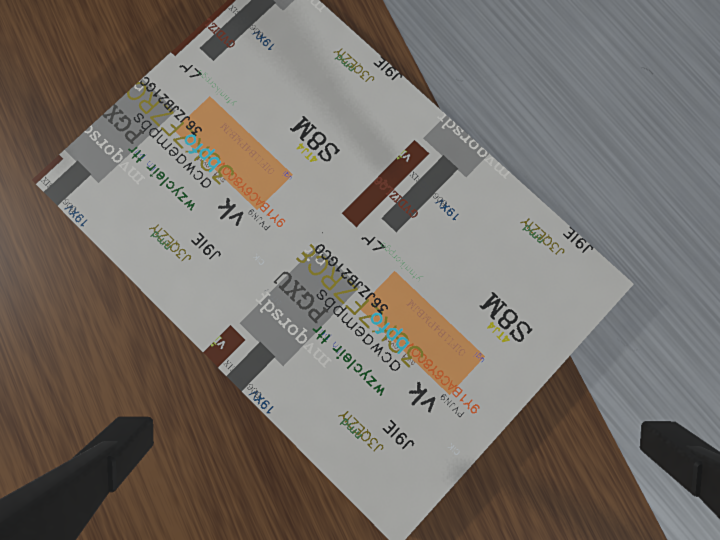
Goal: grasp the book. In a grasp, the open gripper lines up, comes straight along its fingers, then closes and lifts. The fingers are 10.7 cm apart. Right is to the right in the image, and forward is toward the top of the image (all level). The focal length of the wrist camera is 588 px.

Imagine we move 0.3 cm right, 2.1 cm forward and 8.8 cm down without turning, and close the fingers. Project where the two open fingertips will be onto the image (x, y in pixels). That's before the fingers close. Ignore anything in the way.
(244, 343) and (530, 346)

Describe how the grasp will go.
A finger hits the book on the way in.
